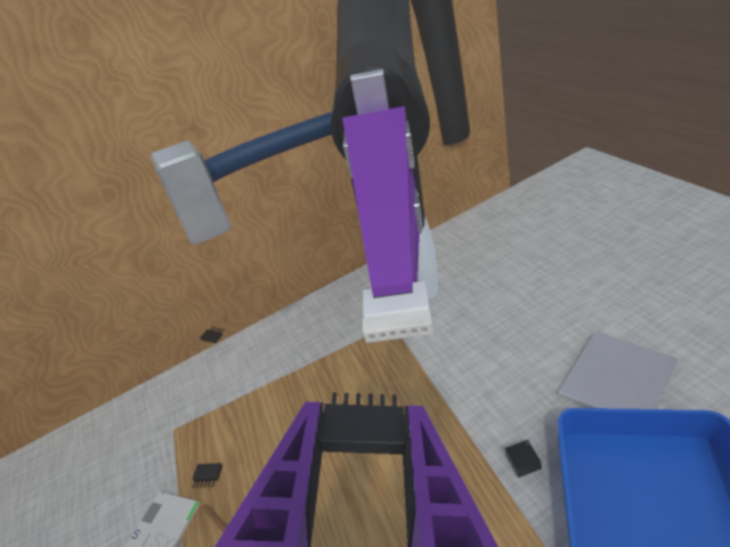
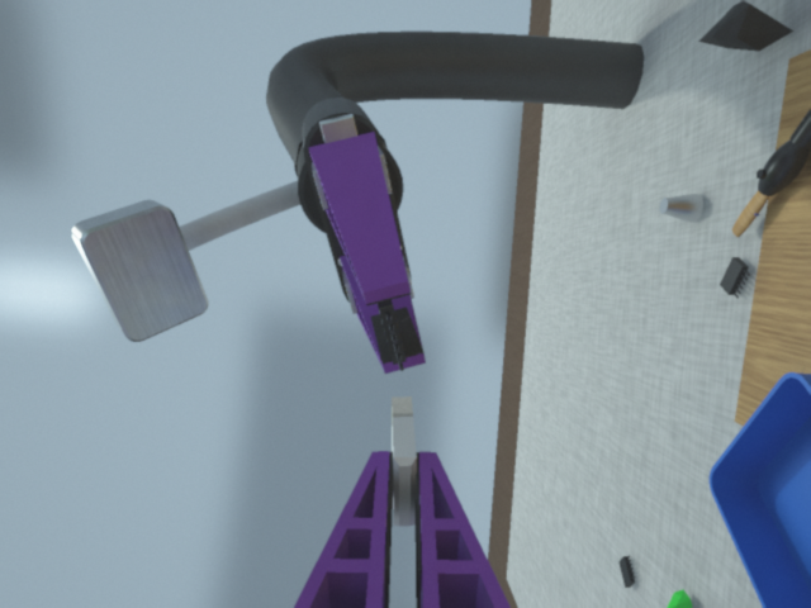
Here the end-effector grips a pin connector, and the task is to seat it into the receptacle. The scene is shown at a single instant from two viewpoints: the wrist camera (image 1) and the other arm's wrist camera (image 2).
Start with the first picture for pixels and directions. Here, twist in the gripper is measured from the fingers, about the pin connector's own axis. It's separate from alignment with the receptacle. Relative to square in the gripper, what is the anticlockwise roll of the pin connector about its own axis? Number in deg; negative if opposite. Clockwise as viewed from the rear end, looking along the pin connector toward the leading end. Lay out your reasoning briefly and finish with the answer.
Across its leading end, its midline runs from [333, 393] to [395, 395]
Square in the fingers, that would run from [333, 393] to [395, 395]
So it's rolled about 0°
So: 0
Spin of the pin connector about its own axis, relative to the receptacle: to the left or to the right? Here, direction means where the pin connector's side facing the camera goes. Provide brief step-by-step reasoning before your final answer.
Across its leading end, its midline runs from [333, 393] to [395, 395]
Matched to the receptacle, that would run from [333, 398] to [395, 390]
So it's rolled about 12° to the right
So: Right
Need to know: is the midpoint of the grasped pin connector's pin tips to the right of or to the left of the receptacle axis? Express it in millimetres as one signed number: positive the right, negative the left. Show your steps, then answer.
Leading end at [364, 394], receptacle at [398, 333]
Gap along the axis ≈ 24.5 mm
Pushed straight in, it lands at [364, 336]
Its miss has a component of 33.6 px to the left
Scale that way ≈ 3.01 px/mm
Offset = 33.6 / 3.01 = 11.2 mm
So: -11.2
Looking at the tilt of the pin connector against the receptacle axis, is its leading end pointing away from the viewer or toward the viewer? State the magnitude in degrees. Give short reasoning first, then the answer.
If it were straight, the pin connector would be seen about 50° from end-on
It's seen about 43° from end-on
Its rear end leans 50 - 43 = 7° toward the viewer, so its leading end points away from the viewer
So: 7° away
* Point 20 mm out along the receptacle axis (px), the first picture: [401, 379]
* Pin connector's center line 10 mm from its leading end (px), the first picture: [363, 420]
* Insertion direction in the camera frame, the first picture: [0.00, -0.59, 0.81]
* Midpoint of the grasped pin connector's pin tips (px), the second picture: [396, 346]
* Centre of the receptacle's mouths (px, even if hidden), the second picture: [401, 428]
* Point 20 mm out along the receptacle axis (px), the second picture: [398, 385]
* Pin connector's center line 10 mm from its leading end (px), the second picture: [391, 330]
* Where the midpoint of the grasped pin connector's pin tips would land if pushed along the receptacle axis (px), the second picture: [399, 396]
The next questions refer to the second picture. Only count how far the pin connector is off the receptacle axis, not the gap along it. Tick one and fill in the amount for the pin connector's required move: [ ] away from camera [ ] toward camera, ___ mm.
Away from camera, 11.2 mm
